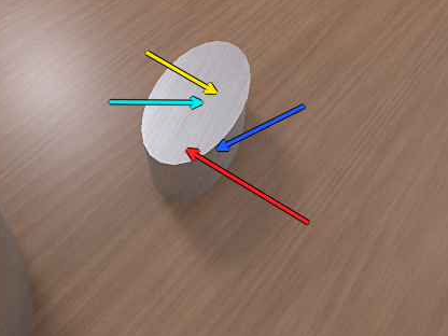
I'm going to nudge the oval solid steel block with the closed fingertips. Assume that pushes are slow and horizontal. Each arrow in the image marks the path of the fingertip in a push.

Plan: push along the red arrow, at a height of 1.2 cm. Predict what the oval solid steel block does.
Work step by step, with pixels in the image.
The push goes from (307, 222) to (188, 150).
In the image, it goes mostly left.
The center of mass is at (198, 118). Projected to the push's height, it's at (198, 124).
The push's line passes below the center of mass.
Pushing left, below the center of mass, turns it clockwise.
Answer: It slides, and turns clockwise by about 35° (seen from above).
